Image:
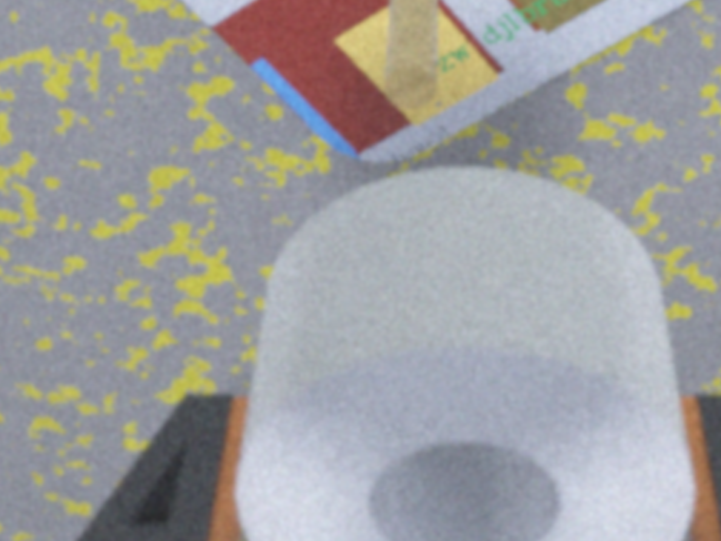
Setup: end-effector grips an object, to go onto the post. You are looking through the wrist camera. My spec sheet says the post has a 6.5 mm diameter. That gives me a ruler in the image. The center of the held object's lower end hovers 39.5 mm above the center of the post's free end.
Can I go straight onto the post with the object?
No. Move the object 6.3 mm left. Then push it straight on.
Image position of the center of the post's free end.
(410,88)
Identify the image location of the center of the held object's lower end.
(463,316)
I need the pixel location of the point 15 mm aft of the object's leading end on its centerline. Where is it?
(464,441)
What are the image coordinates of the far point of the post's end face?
(410,108)
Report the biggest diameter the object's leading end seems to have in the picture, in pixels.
395
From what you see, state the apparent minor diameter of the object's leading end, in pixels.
281
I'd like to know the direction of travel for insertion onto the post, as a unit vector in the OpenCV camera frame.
[0.01, -0.55, 0.83]
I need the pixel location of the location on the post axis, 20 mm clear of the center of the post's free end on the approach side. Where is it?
(405,197)
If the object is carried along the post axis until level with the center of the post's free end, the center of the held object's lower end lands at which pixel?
(462,76)
